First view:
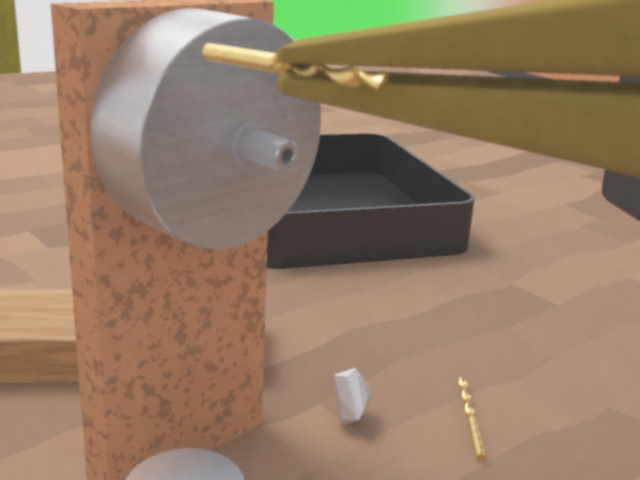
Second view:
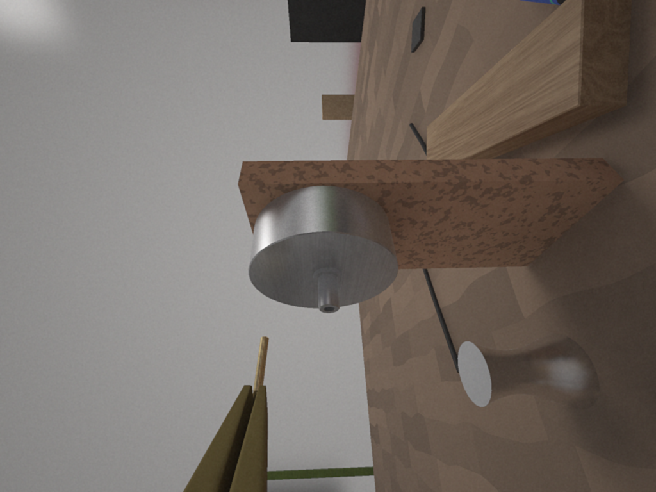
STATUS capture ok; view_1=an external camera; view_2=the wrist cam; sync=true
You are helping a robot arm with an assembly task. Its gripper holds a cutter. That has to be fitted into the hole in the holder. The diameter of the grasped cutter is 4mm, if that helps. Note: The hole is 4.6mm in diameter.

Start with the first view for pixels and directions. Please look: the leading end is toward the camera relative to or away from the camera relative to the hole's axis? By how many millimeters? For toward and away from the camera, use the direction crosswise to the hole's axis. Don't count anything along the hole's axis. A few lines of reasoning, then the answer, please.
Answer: The first view: leading end at [208, 52], hole at [287, 156]
The second view: leading end at [264, 337], hole at [329, 309]
Let g be the gap along the axis, d the offset away from the first view's camera, and s the offset downward in the first view
s ≈ -19.3 mm
In the first view it looks -25.0 mm out along the axis: 0.72 g + 0.69 d + 0.04 s = -25.0
In the second view it looks 11.8 mm out along the axis: 0.92 g - 0.37 d + 0.15 s = 11.8
Solving: g = 1.3 mm, d = -36.5 mm
=> Toward, 36.5 mm
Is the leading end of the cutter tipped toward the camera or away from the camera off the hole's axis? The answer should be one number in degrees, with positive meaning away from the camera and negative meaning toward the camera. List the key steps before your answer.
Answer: Leading end at [208, 52]
50 mm back along its center line: [373, 79]
If it were straight, that would be at [370, 90]
The difference has a component of 0.7 px toward the camera
At about 3.32 px/mm, that's 0.7 / 3.32 = 0.2 mm
Its tail end leans asin(0.2 / 50) = 0° that way
=> 0
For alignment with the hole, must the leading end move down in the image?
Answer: Yes
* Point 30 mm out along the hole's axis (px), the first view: [370, 184]
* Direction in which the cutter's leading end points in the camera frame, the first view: [-0.72, -0.26, 0.64]
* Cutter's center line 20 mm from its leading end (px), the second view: [258, 382]
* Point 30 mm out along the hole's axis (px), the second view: [333, 391]
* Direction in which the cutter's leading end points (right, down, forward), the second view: [0.01, -0.80, 0.60]
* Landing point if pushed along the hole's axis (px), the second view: [265, 334]
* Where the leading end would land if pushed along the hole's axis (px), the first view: [204, 51]
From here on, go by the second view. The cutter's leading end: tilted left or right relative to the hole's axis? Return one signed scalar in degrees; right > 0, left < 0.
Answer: 2
